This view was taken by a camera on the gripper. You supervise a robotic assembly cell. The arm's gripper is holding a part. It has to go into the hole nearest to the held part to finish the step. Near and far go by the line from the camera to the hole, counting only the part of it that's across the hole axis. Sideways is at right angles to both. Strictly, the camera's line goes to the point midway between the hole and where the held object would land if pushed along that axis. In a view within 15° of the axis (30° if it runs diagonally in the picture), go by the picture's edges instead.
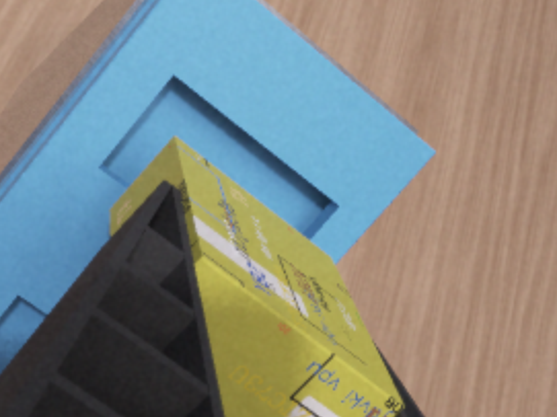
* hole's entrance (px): (221, 187)
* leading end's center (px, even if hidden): (221, 232)
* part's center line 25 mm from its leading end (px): (237, 289)
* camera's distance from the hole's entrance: 22.6 cm
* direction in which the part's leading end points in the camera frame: [-0.05, -0.41, 0.91]
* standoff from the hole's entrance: 16.6 mm
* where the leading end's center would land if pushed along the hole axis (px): (210, 207)
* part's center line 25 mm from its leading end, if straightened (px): (243, 280)
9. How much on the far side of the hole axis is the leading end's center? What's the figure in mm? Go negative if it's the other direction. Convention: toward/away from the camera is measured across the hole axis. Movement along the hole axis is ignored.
3.1
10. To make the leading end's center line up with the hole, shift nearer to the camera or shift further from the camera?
nearer
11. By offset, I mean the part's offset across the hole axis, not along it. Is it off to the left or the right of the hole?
left
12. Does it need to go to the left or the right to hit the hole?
right
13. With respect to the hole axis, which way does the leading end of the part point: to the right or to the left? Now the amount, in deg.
right, 4°
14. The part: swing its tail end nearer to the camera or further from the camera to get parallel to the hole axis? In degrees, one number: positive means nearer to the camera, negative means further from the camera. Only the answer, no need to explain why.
3
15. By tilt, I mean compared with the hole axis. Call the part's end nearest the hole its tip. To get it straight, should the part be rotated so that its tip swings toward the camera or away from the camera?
Away from the camera
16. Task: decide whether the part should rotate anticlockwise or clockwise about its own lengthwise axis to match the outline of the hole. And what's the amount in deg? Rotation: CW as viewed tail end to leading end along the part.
anticlockwise, 1°
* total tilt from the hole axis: 5°
